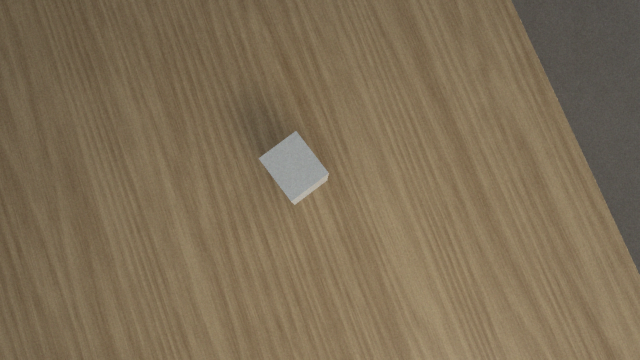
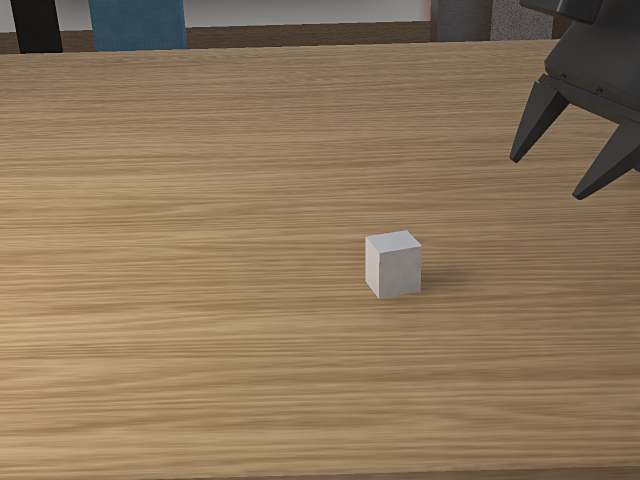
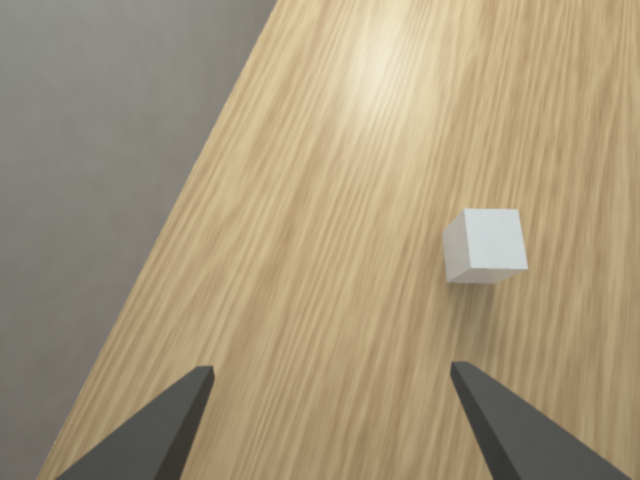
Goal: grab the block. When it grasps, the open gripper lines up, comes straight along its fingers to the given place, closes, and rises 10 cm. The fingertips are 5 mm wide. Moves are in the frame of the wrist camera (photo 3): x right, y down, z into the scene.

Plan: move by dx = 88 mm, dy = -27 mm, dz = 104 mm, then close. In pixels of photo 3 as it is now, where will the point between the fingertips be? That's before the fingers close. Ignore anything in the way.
(479, 252)

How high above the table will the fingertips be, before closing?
14 mm

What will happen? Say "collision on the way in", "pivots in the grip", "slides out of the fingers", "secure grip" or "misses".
secure grip
